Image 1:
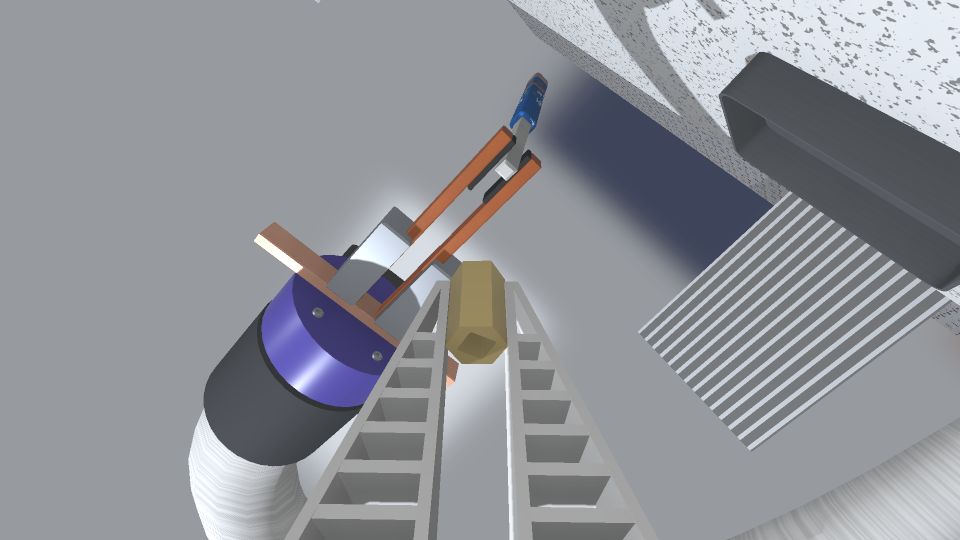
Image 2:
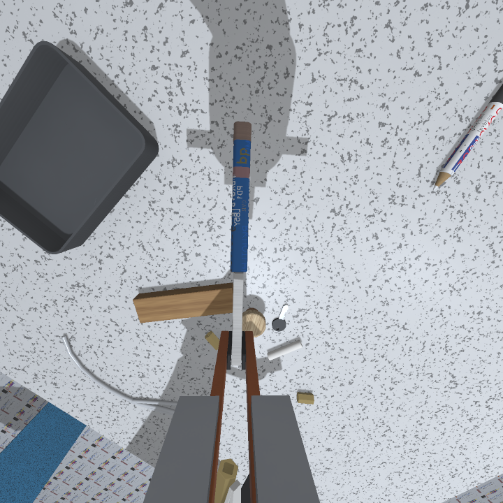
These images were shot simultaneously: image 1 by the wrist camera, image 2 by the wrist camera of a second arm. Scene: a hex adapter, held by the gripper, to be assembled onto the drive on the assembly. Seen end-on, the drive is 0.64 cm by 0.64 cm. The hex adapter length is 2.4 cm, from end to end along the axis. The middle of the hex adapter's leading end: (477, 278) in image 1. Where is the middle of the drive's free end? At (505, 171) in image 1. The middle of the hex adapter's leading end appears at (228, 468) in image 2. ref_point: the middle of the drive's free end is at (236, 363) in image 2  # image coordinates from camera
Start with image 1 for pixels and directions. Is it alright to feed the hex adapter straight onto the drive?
Not yet. Tilt the hex adapter's rear end 11 degrees left and 2 degrees towards the camera, pivoting on its leading end. Turn it 12 degrees clockwise, as seen from its rear end. Move the hex adapter 3 mm left and 2 mm towards the camera. Then push it straight on.

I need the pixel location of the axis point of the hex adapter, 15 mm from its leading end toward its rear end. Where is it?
(476, 318)

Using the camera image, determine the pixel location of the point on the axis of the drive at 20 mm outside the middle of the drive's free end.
(498, 192)

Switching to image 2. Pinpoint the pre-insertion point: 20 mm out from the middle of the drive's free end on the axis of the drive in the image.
(235, 394)

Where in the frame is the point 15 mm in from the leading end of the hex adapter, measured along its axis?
(223, 489)

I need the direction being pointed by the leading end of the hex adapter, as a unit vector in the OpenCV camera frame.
[0.22, -0.97, -0.05]

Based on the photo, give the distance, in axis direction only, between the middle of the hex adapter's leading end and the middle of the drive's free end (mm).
69

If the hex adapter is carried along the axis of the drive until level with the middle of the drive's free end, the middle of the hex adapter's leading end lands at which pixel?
(231, 364)

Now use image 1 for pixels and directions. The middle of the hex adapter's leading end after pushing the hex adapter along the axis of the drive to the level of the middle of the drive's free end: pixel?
(510, 178)

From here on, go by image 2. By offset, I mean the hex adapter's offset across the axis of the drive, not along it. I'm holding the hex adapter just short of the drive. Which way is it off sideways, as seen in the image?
Left.

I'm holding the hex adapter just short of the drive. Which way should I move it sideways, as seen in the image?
Right.

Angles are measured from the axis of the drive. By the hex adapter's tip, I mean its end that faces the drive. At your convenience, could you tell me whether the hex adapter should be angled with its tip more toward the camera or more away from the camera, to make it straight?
Away

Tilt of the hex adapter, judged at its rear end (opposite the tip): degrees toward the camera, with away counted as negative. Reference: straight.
-3°
